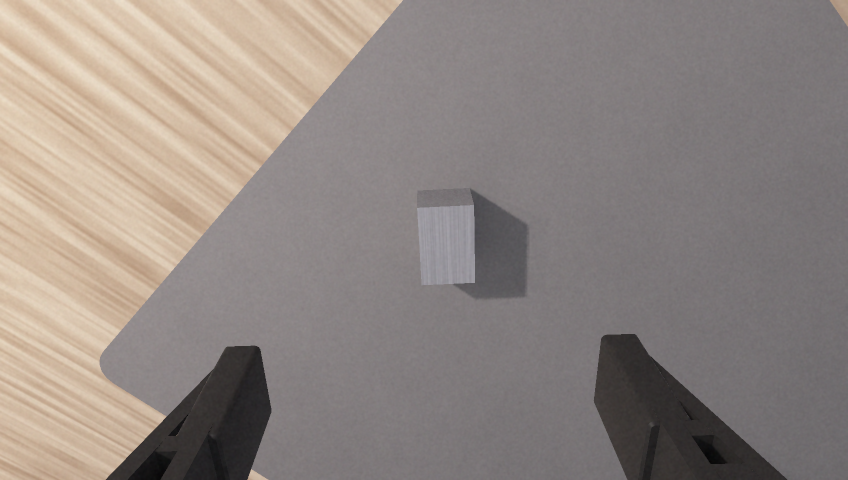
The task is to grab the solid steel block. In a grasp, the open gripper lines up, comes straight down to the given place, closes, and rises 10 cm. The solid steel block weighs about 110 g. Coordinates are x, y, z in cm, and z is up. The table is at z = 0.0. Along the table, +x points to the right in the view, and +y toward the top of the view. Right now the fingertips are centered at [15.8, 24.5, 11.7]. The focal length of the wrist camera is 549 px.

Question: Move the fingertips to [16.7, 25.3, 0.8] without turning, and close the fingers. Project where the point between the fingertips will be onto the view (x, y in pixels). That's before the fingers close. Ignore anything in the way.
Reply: [449, 186]

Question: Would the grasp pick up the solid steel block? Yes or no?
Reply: Yes
